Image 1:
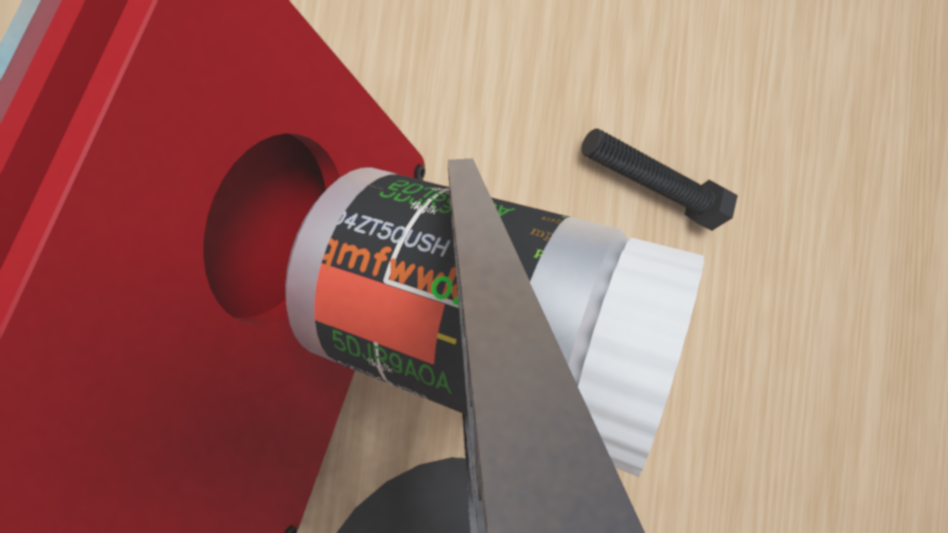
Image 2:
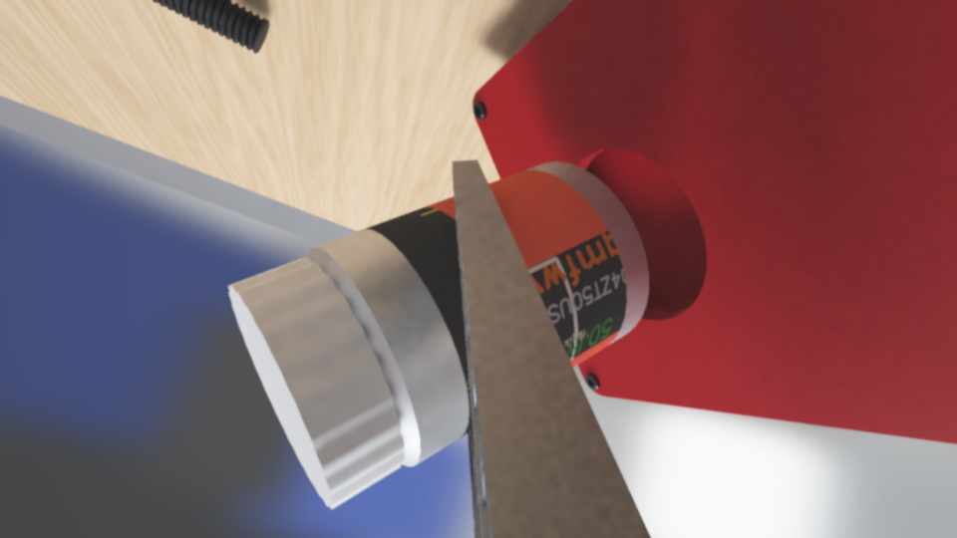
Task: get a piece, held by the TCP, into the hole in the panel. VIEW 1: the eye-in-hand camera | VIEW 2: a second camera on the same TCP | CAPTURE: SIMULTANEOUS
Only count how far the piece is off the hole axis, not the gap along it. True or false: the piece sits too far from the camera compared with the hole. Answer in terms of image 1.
True
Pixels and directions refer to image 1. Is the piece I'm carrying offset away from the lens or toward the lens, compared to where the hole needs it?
It's offset away from the lens.
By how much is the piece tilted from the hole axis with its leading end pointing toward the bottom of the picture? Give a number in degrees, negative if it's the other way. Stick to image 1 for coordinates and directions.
-1
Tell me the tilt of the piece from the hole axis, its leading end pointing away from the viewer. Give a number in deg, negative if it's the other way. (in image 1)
0
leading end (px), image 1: (346, 260)
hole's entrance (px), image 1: (285, 231)
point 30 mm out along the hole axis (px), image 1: (402, 265)
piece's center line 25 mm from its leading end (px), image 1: (450, 293)
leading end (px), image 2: (578, 250)
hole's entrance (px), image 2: (625, 237)
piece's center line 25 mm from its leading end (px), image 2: (488, 294)
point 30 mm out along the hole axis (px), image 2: (528, 287)
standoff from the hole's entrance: 15.7 mm
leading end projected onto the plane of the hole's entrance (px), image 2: (627, 226)
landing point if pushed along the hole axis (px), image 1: (288, 243)
